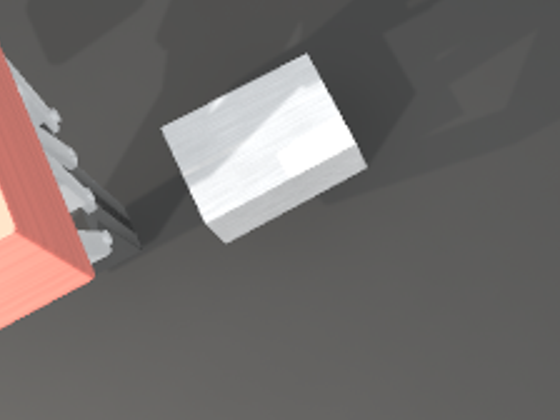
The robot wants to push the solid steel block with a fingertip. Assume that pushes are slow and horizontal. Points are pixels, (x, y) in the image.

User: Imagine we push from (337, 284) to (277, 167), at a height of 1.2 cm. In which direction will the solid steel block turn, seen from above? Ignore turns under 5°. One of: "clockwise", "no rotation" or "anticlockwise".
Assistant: no rotation
